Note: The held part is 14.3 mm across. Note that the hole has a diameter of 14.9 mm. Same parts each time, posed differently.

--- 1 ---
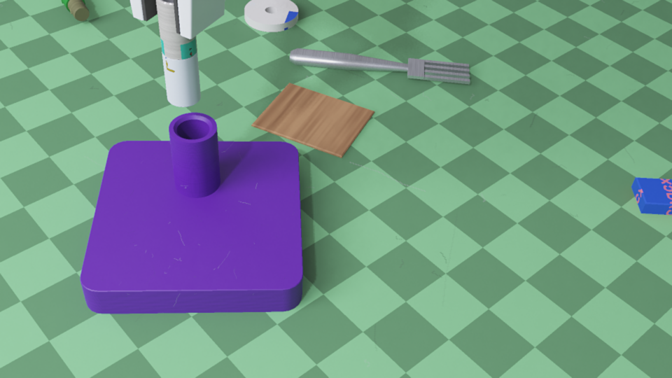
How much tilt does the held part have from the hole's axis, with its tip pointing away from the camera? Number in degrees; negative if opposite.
0

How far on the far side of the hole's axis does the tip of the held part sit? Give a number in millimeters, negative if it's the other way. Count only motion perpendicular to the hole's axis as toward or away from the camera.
-3.2

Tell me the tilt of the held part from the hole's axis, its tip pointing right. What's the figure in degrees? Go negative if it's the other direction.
0
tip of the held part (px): (184, 97)
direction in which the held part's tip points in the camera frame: [-0.06, 0.72, 0.69]

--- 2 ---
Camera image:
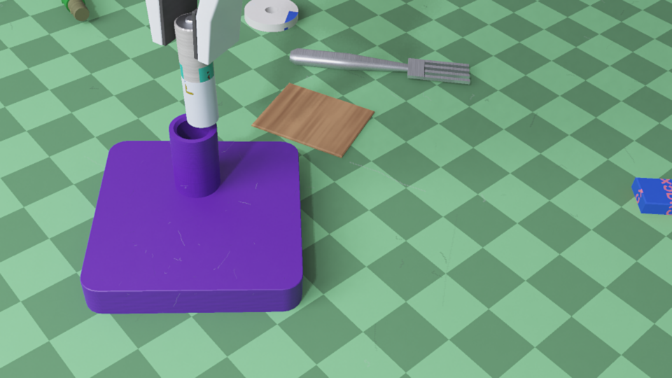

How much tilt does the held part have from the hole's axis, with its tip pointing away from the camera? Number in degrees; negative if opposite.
-2

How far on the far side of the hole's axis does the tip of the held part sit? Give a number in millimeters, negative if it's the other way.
1.2

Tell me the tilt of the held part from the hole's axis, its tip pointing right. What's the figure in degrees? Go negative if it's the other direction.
2
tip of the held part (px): (203, 118)
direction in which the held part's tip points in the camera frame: [-0.02, 0.74, 0.68]

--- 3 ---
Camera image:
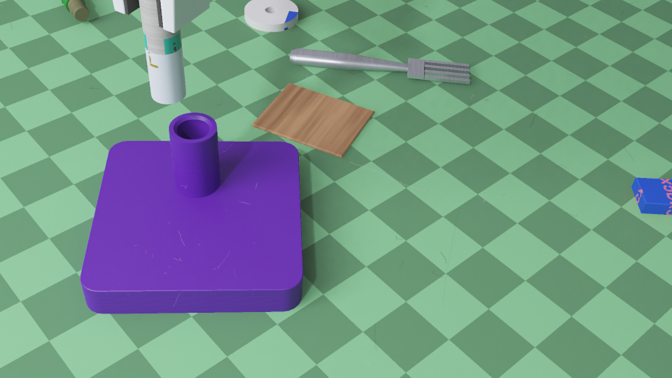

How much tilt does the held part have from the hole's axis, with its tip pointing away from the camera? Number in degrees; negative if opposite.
0

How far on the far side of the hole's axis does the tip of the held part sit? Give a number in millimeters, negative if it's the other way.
-11.3

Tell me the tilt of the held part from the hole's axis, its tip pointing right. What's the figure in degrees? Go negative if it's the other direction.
0
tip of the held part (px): (169, 94)
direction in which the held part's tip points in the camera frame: [-0.06, 0.72, 0.69]

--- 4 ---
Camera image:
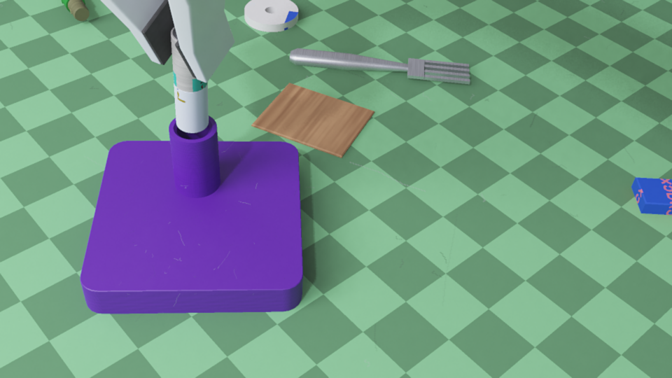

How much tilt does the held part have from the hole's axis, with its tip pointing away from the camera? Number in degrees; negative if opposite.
5

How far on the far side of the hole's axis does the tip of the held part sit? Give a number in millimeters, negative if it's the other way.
0.0

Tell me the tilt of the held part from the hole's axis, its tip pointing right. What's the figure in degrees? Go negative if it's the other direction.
-2
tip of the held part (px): (192, 122)
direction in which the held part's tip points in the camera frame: [-0.11, 0.66, 0.74]

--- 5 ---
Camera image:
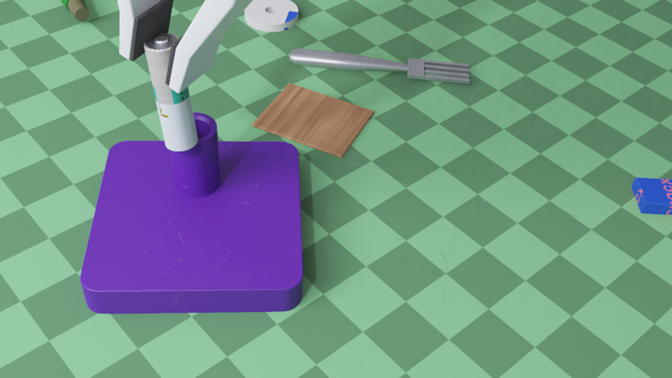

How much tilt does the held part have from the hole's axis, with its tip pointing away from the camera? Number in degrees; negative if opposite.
-5

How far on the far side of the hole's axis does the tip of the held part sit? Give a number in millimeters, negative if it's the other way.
-10.9

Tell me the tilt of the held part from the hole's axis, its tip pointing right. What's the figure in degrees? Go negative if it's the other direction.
4
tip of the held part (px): (181, 142)
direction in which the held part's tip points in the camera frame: [0.04, 0.77, 0.64]

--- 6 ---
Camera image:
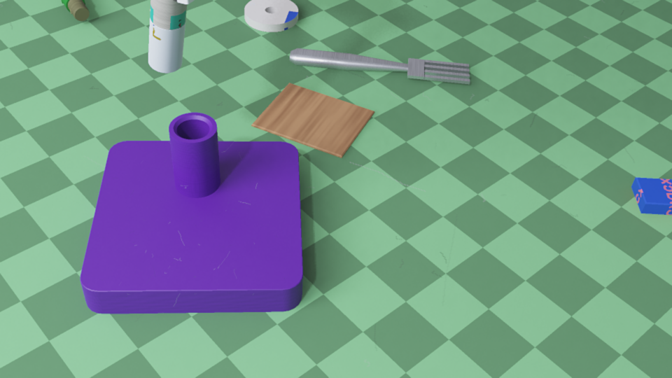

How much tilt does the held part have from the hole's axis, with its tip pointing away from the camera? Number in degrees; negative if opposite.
9

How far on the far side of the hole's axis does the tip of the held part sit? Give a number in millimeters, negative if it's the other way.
7.7

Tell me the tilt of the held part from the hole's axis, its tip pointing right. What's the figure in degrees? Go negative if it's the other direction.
-7
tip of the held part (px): (165, 62)
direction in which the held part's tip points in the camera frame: [-0.21, 0.61, 0.76]
